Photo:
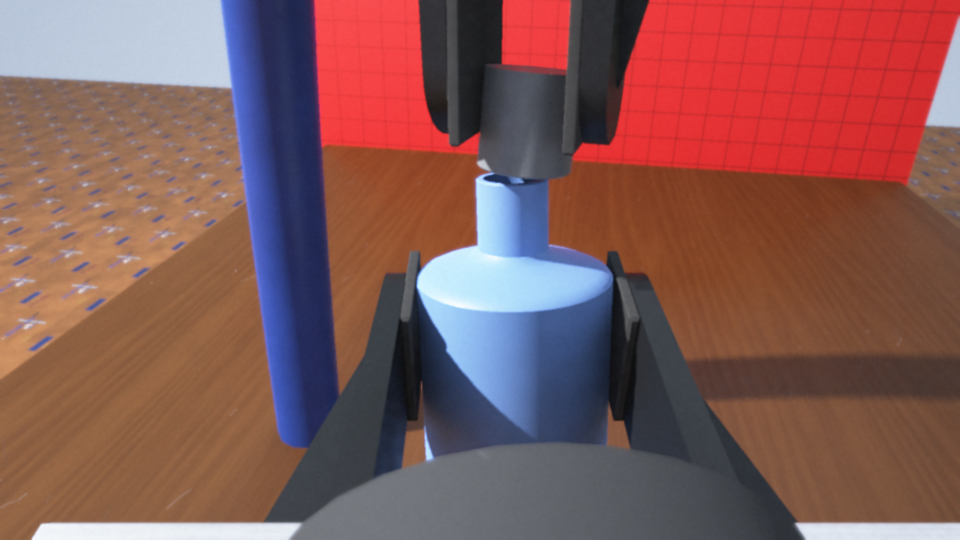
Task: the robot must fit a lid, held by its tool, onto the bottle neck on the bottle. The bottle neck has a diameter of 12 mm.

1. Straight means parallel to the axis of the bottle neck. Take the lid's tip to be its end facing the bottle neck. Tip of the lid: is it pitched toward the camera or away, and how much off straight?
Away, 2.2°
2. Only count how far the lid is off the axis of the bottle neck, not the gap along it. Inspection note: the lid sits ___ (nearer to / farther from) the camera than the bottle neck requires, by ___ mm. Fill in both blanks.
Nearer to, 3.1 mm
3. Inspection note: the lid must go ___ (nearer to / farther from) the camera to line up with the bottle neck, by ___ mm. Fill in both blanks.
Farther from, 3.1 mm
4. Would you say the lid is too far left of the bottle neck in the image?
No
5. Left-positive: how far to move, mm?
1.9 mm
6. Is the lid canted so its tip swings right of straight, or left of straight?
Left
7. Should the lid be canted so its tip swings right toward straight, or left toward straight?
Right
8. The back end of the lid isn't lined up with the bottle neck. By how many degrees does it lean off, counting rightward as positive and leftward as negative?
+6.2°
